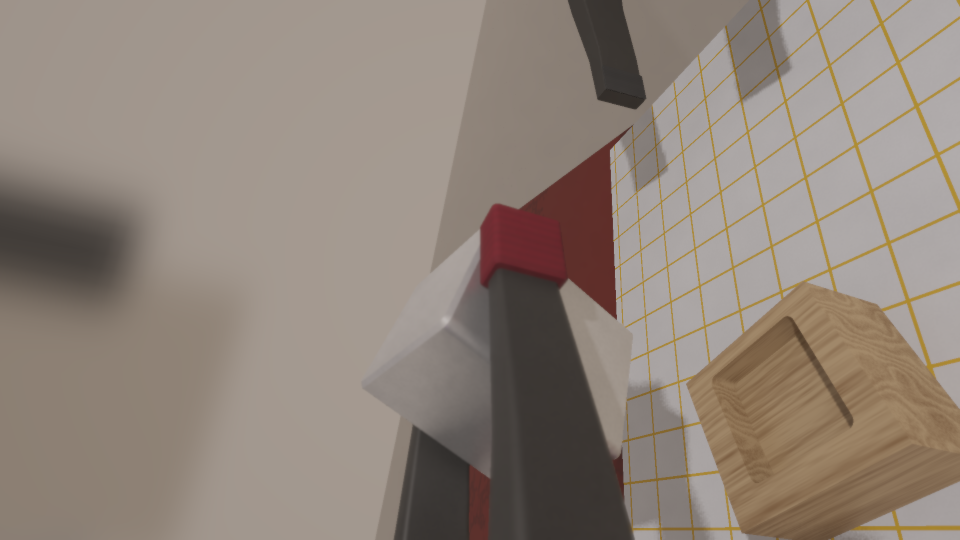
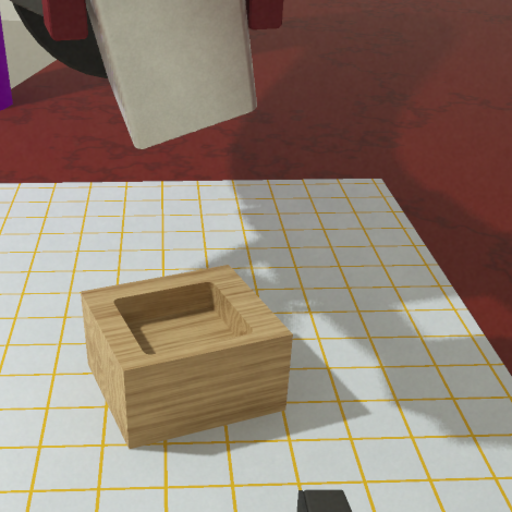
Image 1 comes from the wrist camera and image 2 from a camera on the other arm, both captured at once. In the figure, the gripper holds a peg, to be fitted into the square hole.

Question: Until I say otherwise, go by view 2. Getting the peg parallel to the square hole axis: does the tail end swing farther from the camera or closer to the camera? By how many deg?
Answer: farther, 22°
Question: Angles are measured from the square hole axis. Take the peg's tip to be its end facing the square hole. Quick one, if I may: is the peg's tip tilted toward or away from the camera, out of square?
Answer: Away
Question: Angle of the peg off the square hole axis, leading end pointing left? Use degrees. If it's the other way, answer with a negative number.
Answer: -10
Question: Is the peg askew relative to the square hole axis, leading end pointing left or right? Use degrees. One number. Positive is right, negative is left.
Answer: 10
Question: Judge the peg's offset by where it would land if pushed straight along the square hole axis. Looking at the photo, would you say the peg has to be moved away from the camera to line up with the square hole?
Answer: No
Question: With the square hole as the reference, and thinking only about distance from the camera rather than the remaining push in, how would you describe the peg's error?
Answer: Further from the camera than the target
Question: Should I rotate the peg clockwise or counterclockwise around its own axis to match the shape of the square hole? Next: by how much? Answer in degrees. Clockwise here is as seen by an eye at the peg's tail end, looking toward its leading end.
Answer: counterclockwise, 6°
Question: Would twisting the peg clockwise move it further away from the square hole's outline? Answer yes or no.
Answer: Yes
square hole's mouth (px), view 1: [771, 398]
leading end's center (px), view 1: [574, 413]
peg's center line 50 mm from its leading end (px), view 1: [436, 306]
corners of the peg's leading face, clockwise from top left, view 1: [541, 383], [633, 337], [620, 457], [513, 492]
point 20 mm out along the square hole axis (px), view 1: [723, 387]
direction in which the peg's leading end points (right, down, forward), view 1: [0.75, 0.62, 0.23]
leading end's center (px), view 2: [180, 94]
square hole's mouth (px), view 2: [181, 315]
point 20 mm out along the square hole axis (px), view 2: [180, 266]
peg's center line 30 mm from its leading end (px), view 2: [162, 8]
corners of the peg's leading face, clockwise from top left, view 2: [112, 80], [218, 43], [254, 110], [139, 150]
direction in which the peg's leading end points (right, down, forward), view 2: [0.16, 0.50, 0.85]
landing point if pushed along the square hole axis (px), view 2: [182, 292]
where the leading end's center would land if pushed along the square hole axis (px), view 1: [778, 452]
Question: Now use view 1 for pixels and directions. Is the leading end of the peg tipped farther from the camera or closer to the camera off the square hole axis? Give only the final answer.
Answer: farther
